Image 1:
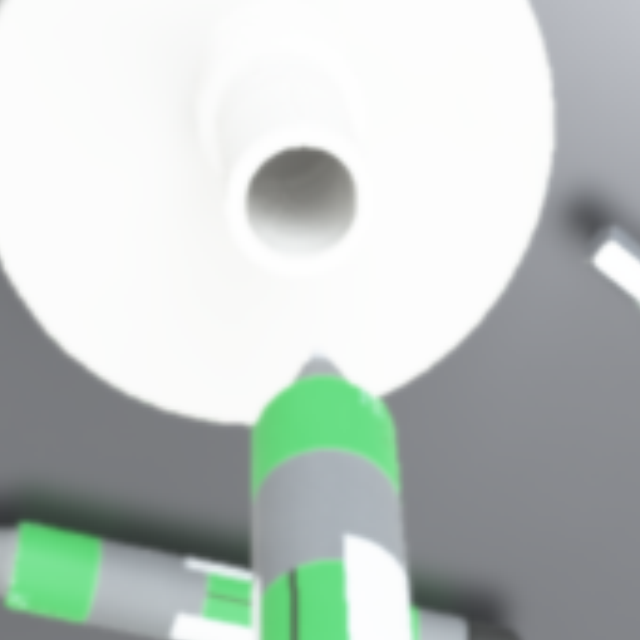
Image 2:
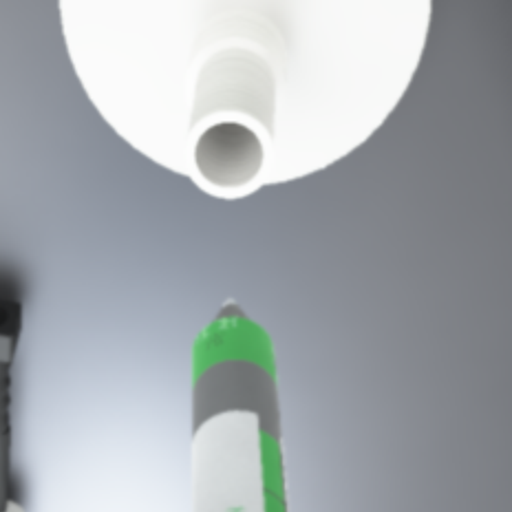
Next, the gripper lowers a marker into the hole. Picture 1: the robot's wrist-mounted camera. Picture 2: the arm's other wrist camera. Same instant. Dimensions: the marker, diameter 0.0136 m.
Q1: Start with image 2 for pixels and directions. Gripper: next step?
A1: Tilt the marker's rear end 4° to the left and 4° away from the viewer, pivoting on its leading end. Shift the marker 2.6 mm to the left and 2.2 mm toward the viewer. Then slide it straight in.
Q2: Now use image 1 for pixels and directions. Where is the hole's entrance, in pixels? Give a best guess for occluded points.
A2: (301, 203)
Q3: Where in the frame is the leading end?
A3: (318, 352)
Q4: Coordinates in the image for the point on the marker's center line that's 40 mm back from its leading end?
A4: (328, 571)
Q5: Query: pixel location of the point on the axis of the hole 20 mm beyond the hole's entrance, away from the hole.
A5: (316, 266)
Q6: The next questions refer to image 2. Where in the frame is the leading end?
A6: (230, 302)
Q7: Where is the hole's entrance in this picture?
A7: (228, 155)
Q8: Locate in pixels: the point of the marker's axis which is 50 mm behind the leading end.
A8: (238, 469)
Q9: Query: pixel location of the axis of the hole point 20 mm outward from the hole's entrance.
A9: (224, 205)
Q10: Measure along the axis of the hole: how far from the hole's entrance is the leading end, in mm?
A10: 48.9 mm
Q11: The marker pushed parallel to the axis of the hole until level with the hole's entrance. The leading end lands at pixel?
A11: (241, 167)
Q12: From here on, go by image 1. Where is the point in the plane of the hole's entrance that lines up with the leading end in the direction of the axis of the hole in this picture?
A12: (281, 184)
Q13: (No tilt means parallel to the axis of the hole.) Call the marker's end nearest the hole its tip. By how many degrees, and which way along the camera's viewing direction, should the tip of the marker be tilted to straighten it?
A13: 3° away from the camera
